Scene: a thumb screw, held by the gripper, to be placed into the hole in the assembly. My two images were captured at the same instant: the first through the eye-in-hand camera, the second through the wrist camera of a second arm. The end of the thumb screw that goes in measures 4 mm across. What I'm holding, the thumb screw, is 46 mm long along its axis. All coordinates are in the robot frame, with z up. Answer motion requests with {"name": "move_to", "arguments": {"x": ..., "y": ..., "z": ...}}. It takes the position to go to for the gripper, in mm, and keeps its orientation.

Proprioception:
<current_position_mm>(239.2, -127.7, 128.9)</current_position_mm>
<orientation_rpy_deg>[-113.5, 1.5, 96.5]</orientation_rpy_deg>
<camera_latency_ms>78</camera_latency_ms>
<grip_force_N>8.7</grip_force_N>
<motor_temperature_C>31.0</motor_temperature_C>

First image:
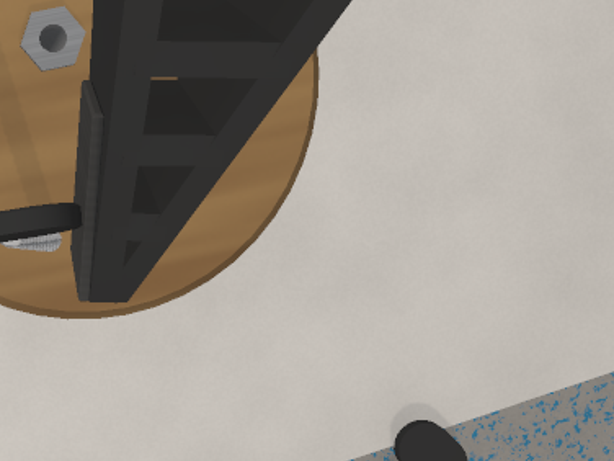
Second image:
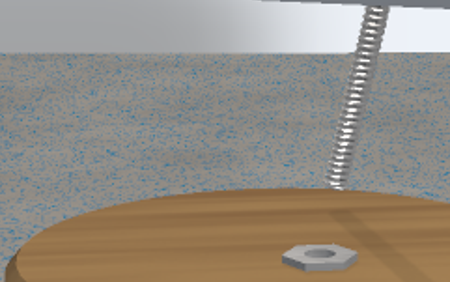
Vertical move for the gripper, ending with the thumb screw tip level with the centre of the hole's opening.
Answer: {"name": "move_to", "arguments": {"x": 239.2, "y": -127.7, "z": 126.7}}
